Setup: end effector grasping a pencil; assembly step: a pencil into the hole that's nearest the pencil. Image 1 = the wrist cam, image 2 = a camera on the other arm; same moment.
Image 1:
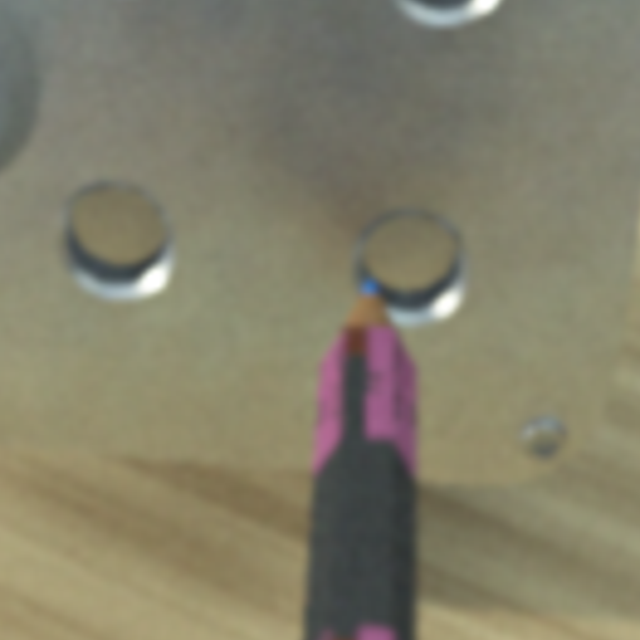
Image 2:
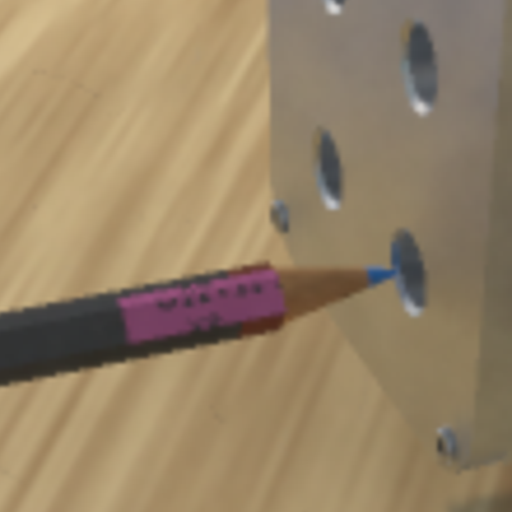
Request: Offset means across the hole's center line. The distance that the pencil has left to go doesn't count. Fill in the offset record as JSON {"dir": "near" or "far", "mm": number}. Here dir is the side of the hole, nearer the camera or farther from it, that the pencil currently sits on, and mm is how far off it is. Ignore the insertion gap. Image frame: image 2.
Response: {"dir": "far", "mm": 4}

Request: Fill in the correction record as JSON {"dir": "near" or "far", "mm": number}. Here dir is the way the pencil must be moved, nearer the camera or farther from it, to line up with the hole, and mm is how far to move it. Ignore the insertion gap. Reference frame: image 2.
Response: {"dir": "near", "mm": 4}

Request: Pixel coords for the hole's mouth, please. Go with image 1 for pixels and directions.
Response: (410, 268)

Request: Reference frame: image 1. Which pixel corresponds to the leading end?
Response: (371, 286)

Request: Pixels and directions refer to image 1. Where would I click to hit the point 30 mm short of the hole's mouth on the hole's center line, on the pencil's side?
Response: (419, 430)

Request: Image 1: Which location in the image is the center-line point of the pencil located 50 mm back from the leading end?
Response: (361, 582)

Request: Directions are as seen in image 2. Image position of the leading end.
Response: (395, 272)

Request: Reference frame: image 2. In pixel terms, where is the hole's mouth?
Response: (408, 272)

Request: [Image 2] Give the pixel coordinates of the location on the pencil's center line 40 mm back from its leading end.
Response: (76, 334)

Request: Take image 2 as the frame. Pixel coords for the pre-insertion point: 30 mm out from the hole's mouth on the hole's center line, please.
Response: (170, 322)

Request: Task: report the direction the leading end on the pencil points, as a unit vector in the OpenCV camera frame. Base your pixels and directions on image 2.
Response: [0.94, -0.24, 0.23]

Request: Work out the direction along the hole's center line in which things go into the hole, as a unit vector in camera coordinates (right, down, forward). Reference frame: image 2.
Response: [0.93, -0.26, 0.25]

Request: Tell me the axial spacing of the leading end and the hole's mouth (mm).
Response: 0 mm

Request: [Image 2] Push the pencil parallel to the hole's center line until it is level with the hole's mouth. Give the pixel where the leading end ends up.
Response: (397, 272)

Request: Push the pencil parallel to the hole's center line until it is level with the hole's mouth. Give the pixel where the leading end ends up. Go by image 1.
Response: (371, 285)
